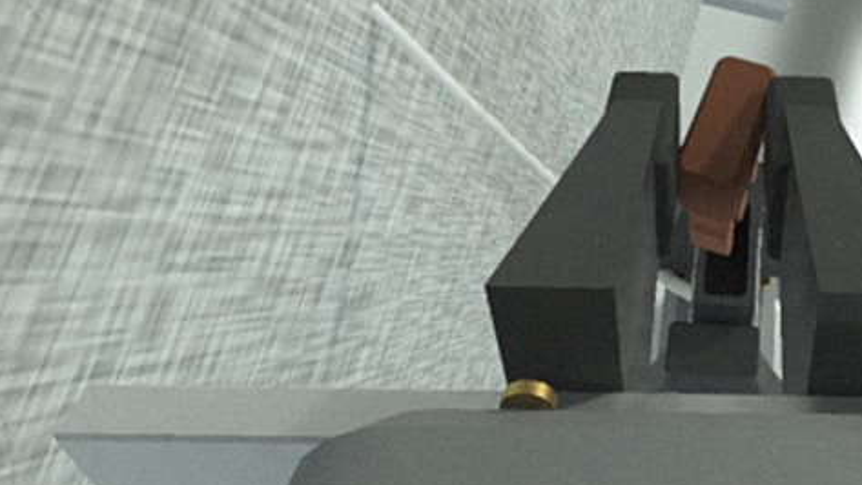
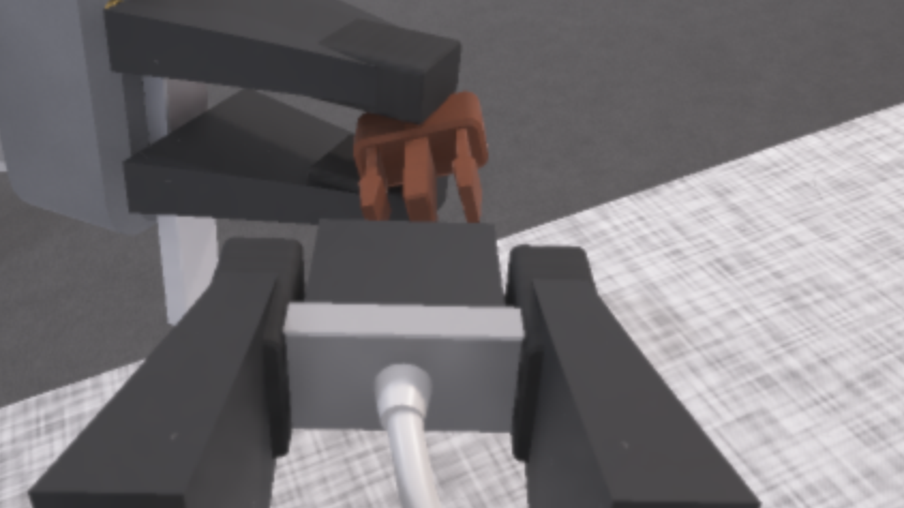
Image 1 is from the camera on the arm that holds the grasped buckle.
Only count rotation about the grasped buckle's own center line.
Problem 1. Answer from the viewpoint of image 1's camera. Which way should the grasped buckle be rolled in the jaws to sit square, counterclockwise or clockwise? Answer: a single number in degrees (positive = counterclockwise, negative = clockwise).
17
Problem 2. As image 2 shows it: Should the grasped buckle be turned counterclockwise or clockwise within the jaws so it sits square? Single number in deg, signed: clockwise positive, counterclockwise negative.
17
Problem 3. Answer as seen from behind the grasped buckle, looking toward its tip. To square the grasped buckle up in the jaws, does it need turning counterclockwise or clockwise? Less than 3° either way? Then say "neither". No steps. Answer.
counterclockwise
